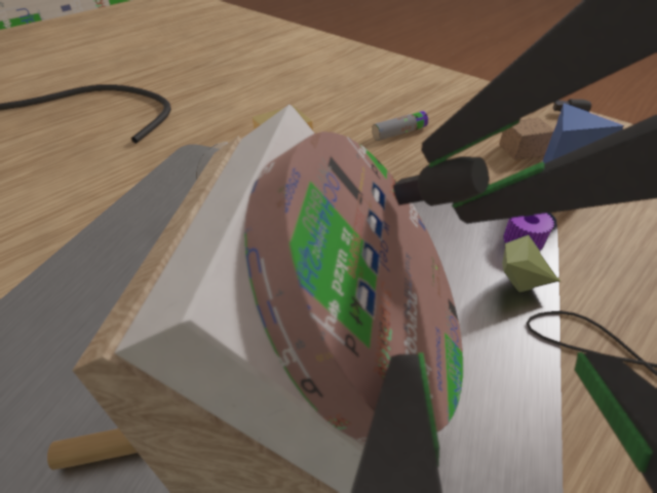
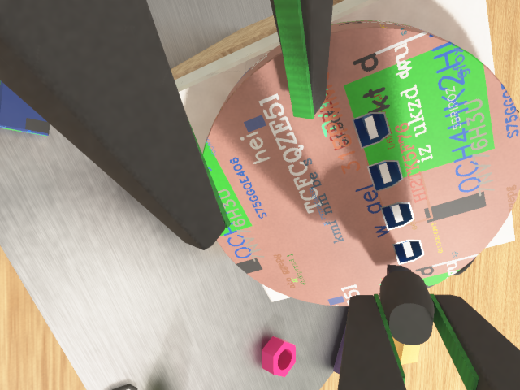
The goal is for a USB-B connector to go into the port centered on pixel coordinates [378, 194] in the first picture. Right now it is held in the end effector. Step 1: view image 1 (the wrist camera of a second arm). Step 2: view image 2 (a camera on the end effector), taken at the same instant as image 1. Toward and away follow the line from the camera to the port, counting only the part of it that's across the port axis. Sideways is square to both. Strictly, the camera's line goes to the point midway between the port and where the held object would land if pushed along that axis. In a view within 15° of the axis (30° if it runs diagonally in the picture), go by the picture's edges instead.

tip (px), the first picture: [399, 191]
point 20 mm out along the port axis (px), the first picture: [431, 167]
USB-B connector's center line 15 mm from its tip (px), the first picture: [437, 183]
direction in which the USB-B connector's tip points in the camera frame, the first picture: [-0.69, 0.08, 0.72]
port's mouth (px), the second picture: [408, 250]
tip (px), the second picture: [398, 276]
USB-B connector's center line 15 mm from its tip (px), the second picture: [403, 297]
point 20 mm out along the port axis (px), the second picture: [427, 296]
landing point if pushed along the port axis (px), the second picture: [394, 266]
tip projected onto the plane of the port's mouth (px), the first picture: [388, 197]
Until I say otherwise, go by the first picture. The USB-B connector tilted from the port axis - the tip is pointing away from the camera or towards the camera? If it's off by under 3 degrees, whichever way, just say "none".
away
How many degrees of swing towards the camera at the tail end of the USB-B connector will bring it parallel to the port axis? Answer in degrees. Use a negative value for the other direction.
-17
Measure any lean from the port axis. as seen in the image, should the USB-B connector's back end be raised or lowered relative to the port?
it should be raised.
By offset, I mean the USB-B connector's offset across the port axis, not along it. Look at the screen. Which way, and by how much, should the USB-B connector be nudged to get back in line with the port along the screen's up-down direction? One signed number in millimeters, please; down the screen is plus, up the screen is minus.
-2.3 mm
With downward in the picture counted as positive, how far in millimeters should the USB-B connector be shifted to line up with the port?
-2.3 mm
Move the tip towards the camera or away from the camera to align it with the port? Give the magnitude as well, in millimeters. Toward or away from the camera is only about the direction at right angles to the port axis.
7.4 mm towards
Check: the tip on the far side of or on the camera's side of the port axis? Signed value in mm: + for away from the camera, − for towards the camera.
+7.4
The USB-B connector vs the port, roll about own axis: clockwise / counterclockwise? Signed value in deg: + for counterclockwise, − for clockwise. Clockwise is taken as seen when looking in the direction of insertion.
-20
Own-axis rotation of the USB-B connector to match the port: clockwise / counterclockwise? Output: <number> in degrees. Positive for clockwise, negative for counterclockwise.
-20
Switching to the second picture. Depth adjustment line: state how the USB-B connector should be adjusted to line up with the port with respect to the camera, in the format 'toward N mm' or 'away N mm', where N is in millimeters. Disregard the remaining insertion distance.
toward 5.0 mm
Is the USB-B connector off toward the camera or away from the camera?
away from the camera
